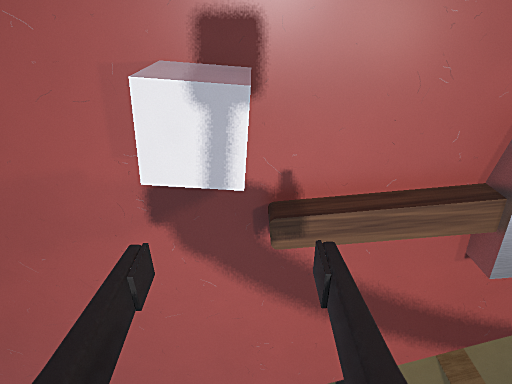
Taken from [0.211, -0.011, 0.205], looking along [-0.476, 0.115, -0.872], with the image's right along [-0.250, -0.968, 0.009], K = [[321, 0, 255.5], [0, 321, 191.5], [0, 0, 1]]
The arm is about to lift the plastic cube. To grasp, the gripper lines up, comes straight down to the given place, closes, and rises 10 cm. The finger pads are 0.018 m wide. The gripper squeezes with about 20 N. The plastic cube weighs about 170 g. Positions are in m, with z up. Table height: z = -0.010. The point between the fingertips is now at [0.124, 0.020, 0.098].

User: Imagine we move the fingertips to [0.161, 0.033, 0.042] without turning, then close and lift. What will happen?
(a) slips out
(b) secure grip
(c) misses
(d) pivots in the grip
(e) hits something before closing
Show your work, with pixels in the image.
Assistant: Open fingertips: [131, 141] and [262, 139]
Their height above the table: 0.052 m
Way in: clear.
The fingers overlap it by 0.006 m from their tips.
Width at the pads: 0.058 m
Once gripped, the pads press on it head-on.
Weight: about 170 g
Center of mass: [199, 122], 0.003 m horizontally from the middle of where it's gripped
The pads can hold that.
Answer: b
